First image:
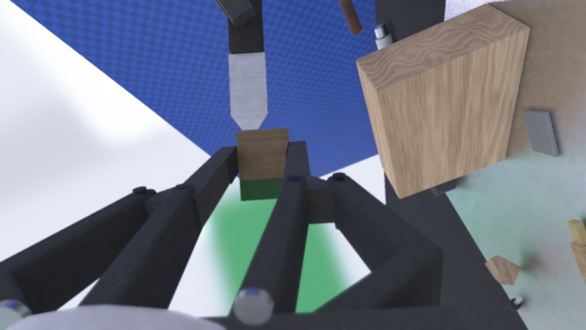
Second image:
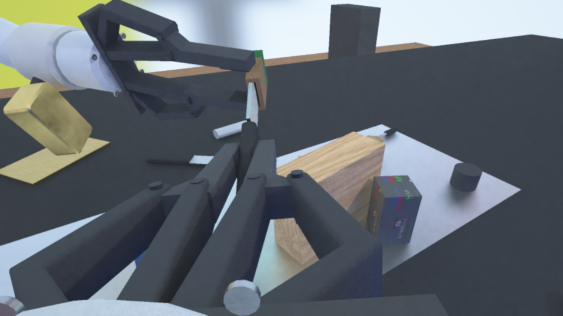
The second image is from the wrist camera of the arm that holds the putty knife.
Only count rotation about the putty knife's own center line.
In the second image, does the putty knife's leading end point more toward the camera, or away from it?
away
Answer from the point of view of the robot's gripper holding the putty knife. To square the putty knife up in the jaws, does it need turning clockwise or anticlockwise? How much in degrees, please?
1.6° clockwise
